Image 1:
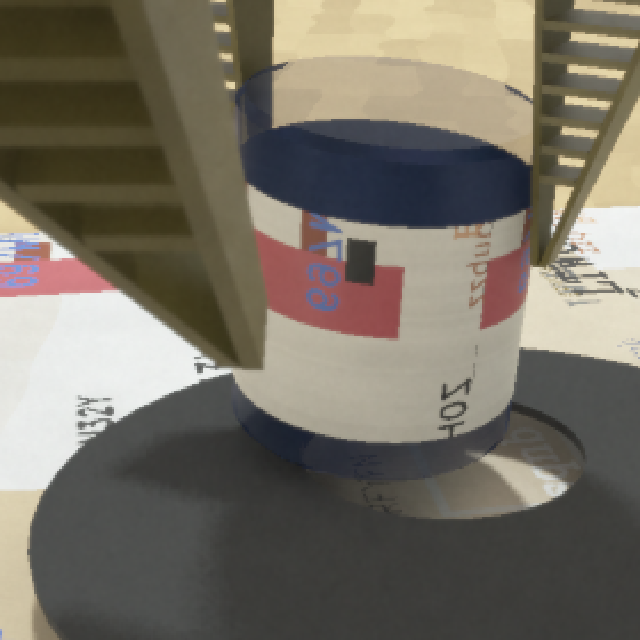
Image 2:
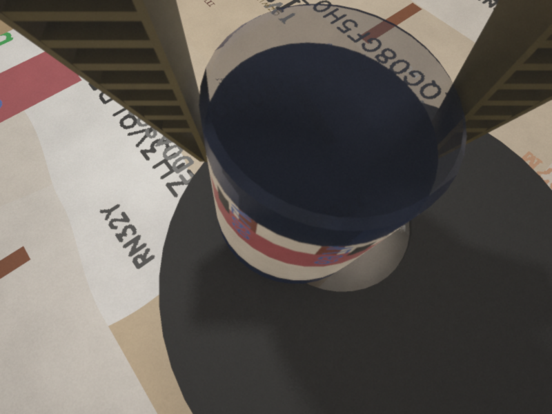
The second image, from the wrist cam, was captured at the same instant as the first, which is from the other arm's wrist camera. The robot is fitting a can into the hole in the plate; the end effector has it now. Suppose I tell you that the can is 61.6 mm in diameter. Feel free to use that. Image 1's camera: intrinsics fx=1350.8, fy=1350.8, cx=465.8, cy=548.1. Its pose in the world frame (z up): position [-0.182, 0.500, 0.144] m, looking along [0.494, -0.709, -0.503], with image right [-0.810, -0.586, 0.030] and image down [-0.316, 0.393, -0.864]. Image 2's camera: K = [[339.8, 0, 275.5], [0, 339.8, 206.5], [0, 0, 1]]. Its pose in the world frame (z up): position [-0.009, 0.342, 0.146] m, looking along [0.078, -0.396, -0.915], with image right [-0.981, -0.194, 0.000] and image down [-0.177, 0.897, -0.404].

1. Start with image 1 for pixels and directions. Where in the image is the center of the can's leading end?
[371, 412]
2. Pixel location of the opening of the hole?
[443, 450]
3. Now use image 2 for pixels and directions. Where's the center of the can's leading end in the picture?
[292, 209]
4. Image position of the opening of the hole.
[336, 216]
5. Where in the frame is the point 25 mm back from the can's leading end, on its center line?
[303, 183]
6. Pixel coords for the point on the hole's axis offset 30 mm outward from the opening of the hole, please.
[351, 183]
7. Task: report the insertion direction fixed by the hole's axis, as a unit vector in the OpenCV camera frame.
[0.00, 0.40, 0.91]
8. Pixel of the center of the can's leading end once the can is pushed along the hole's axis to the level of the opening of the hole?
[292, 213]
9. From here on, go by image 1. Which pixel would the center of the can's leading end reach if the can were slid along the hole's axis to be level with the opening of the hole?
[371, 430]
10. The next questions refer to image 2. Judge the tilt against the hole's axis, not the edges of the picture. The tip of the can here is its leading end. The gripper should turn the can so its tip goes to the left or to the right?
So the tip goes to the right.
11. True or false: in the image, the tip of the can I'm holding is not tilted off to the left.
False
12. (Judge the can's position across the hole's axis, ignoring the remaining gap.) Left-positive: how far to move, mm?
-18.4 mm
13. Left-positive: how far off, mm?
18.4 mm
